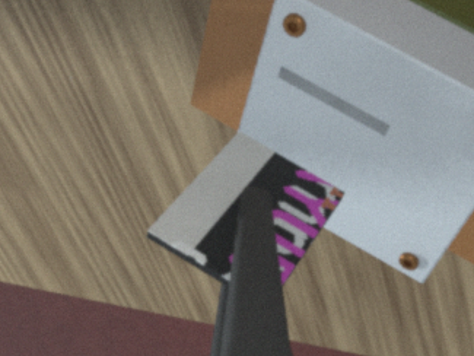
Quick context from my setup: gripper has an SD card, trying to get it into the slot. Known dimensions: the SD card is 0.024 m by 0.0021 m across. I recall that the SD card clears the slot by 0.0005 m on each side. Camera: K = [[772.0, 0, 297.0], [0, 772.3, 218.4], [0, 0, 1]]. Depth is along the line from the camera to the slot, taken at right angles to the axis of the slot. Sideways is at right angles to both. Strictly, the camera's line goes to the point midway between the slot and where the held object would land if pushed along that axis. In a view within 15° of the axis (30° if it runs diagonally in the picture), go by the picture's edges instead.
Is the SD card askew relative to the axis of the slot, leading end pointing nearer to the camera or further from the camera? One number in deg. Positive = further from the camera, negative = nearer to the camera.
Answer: 2
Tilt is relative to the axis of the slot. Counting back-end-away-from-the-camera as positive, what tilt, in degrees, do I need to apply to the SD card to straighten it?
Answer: 2 degrees
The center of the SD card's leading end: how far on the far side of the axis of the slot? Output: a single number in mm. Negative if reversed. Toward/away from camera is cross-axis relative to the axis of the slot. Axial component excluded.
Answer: 6.9
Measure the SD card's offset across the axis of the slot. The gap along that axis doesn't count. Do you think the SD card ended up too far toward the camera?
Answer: No
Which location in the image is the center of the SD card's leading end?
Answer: (290, 164)
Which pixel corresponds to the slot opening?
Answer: (333, 101)
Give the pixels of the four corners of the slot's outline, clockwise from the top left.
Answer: (281, 65), (390, 125), (385, 136), (277, 77)
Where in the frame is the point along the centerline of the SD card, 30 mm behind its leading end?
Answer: (212, 262)
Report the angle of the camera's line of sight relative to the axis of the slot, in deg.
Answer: 41 degrees
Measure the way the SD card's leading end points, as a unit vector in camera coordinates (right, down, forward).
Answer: [0.44, -0.60, 0.67]
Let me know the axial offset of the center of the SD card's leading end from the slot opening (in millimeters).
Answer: 14.4 mm
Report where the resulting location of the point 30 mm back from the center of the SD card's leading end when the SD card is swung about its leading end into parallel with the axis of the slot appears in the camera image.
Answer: (212, 267)
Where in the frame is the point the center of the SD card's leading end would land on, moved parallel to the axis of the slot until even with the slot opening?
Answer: (321, 124)
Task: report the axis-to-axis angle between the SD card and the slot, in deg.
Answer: 2 degrees
